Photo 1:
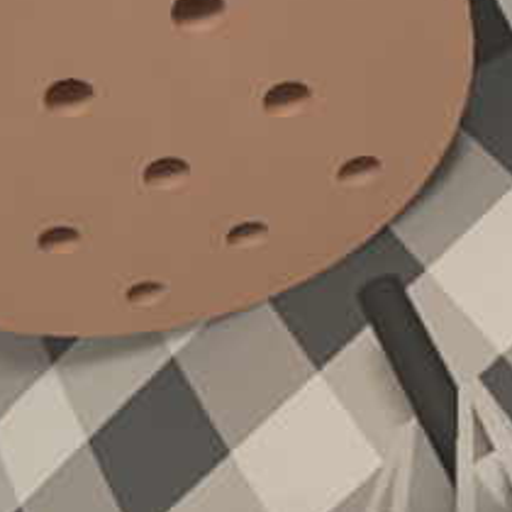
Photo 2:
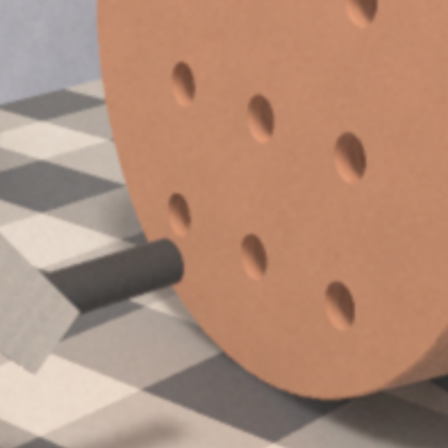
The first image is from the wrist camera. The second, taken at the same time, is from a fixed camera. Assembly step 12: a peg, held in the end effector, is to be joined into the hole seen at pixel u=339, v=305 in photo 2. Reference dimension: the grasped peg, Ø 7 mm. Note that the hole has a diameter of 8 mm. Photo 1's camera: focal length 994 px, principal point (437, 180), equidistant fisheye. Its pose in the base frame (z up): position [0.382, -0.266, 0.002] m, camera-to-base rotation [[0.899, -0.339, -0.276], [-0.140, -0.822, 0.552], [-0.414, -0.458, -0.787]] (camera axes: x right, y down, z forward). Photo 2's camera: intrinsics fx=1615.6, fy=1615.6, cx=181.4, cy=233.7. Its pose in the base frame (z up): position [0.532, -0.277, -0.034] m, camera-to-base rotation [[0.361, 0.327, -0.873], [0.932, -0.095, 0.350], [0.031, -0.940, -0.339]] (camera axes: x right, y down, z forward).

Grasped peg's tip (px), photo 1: (378, 289)
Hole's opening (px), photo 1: (359, 171)
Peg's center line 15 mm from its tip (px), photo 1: (421, 370)
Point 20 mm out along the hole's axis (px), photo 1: (390, 261)
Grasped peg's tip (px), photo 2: (169, 261)
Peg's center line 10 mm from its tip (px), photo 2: (113, 278)
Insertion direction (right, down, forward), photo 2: [0.85, -0.15, 0.50]
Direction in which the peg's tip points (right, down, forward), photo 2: [0.78, -0.23, 0.58]
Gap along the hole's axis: 32.6 mm
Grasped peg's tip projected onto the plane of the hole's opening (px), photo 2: (349, 227)
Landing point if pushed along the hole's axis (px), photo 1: (327, 130)
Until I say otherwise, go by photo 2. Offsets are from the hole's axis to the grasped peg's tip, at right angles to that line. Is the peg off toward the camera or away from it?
toward
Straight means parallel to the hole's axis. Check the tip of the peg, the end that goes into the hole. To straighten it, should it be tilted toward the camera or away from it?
Toward the camera
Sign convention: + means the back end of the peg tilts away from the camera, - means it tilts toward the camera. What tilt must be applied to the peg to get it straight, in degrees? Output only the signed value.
+6
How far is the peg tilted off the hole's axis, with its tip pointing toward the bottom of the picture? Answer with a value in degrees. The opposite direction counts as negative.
-6
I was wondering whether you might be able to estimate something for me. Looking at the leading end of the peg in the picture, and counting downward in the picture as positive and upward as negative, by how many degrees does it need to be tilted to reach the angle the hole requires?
+6°
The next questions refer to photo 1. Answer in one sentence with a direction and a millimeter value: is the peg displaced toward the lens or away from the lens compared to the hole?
It is displaced 13.2 mm toward the lens.
